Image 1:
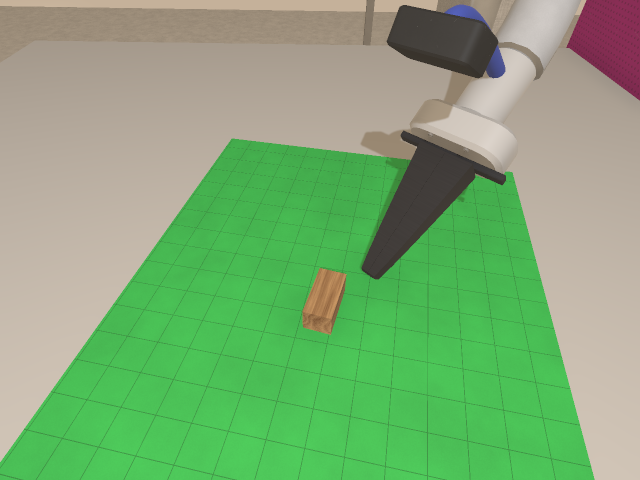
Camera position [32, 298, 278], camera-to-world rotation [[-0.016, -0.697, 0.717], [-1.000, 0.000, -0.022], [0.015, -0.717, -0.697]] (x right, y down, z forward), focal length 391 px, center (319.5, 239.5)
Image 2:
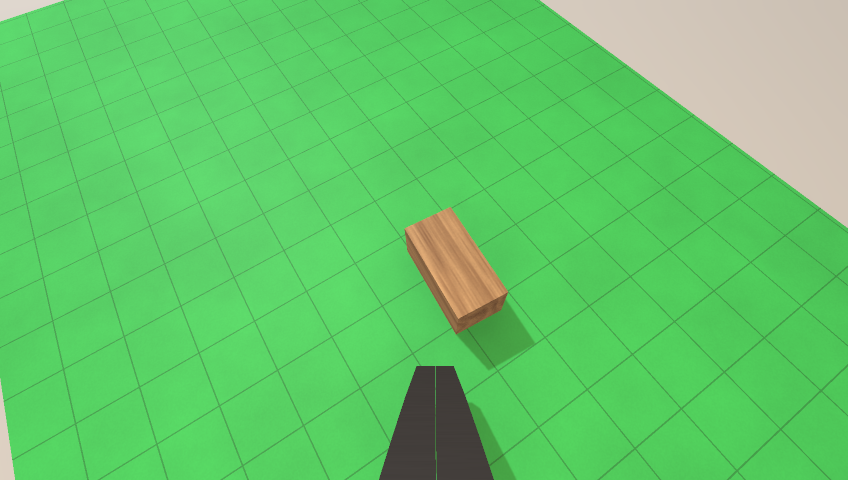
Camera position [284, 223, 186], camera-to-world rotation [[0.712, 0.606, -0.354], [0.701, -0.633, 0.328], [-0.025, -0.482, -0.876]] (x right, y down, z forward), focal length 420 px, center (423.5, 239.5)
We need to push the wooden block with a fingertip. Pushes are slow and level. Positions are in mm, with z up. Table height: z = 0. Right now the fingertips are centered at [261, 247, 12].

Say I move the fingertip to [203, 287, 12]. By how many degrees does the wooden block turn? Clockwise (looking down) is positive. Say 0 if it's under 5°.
13
